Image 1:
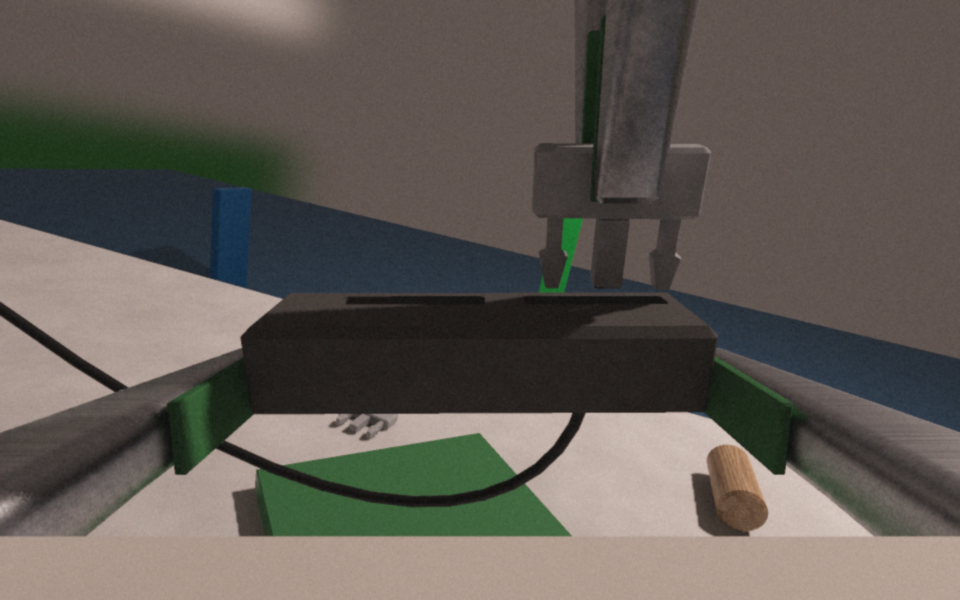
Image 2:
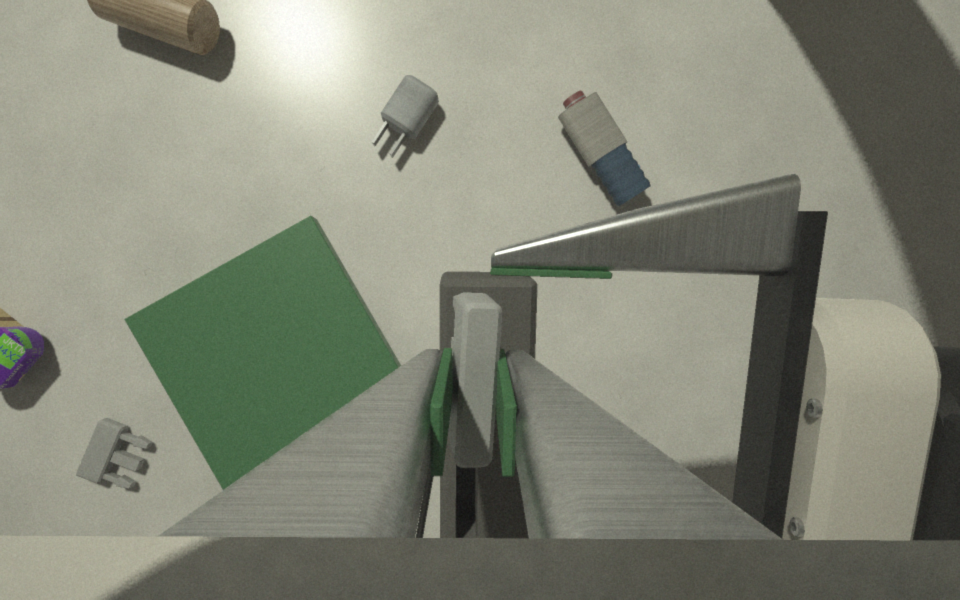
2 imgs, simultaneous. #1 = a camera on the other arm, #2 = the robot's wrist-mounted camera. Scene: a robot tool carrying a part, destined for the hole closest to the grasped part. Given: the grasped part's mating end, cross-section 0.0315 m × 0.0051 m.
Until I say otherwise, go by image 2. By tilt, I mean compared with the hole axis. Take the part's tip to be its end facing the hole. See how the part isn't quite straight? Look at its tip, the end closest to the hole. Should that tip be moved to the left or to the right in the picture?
Right

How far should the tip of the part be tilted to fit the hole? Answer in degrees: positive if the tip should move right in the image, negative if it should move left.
+6°

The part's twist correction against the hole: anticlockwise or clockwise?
The twist correction is anticlockwise.

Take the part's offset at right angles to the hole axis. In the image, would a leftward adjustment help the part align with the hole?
No

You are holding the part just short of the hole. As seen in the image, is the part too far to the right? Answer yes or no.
No

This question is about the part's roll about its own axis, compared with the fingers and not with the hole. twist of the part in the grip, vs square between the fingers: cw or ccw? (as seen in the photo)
cw

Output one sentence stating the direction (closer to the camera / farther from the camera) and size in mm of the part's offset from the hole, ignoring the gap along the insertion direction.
The part is 3.0 mm closer to the camera.

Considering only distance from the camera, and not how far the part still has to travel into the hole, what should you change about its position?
Move it farther from the camera

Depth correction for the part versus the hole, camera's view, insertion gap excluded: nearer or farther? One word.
farther
